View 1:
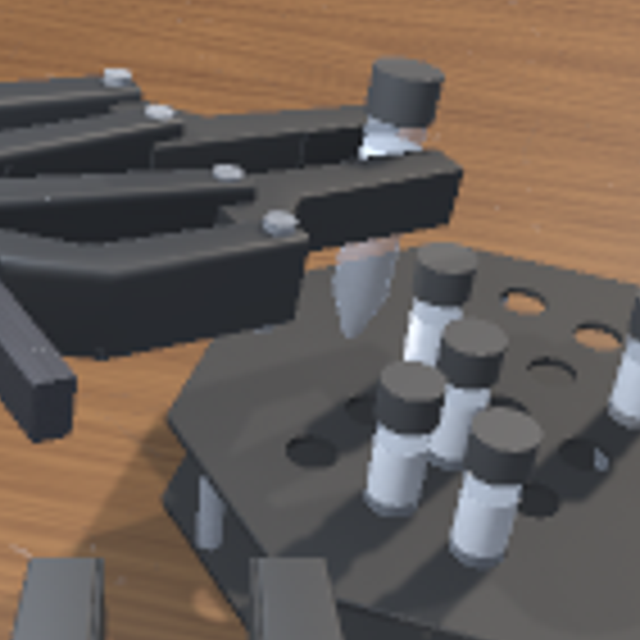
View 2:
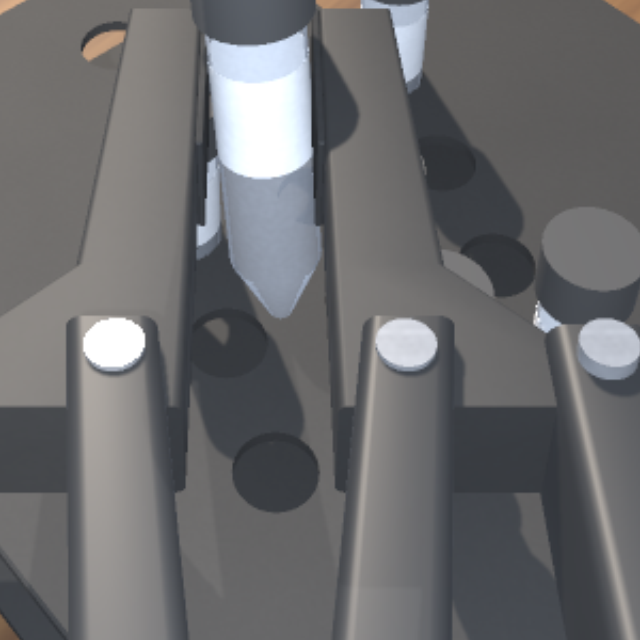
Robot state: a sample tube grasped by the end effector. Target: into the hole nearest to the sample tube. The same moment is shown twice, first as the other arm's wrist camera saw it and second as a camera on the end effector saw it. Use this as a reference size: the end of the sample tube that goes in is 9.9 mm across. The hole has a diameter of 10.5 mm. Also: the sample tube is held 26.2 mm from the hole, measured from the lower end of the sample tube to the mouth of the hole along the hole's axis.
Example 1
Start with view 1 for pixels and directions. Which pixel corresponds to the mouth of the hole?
(312, 452)

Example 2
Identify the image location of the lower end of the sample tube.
(349, 335)

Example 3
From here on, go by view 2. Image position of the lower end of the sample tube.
(280, 310)

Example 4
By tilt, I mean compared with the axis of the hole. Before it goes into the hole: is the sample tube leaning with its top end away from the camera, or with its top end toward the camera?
away

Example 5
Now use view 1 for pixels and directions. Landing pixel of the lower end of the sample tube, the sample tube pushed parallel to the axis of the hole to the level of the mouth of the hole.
(333, 446)

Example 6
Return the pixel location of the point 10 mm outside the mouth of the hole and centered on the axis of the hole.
(317, 411)

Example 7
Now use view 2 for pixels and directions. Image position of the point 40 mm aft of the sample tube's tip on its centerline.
(254, 16)

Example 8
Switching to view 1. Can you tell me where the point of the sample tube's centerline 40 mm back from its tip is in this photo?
(397, 121)

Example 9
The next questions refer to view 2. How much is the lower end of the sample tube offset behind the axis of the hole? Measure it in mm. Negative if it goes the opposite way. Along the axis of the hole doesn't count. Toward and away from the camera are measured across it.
+5

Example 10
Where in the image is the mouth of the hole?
(275, 471)

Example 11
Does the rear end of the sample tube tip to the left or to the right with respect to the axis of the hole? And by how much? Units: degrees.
left, 4.2°

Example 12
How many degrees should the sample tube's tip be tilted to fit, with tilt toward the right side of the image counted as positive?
-4.2°

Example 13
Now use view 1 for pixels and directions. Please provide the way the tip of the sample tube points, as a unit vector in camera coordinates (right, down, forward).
[-0.13, 0.82, 0.56]

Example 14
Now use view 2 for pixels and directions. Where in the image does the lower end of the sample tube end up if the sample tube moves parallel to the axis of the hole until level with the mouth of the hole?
(278, 436)

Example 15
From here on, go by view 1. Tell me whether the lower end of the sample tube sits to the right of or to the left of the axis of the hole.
right
